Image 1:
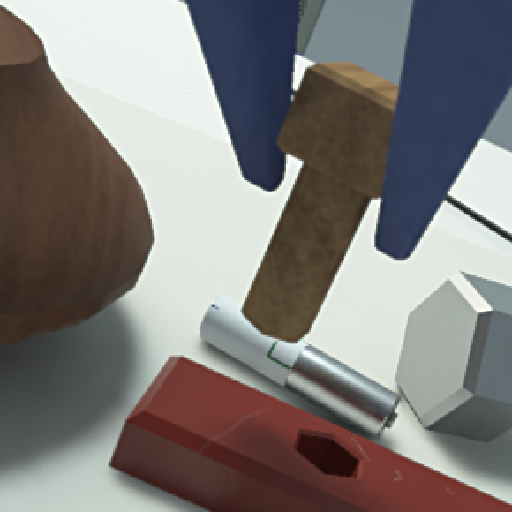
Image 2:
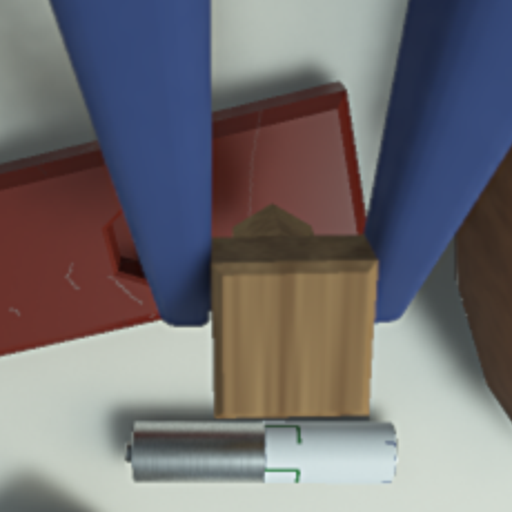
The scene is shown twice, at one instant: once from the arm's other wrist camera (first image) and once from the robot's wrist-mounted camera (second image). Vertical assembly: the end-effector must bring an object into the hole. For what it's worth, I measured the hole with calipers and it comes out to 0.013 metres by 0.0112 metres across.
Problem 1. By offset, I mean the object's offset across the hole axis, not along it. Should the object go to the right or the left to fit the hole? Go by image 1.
It should go to the right.
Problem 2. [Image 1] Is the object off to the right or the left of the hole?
It's off to the left.
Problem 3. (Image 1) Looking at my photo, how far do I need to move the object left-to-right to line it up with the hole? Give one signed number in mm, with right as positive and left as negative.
+17 mm
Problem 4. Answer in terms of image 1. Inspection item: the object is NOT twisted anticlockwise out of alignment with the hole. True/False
True
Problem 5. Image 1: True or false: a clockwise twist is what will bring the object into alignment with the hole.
False
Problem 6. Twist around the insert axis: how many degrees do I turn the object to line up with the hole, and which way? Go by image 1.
12°, counterclockwise
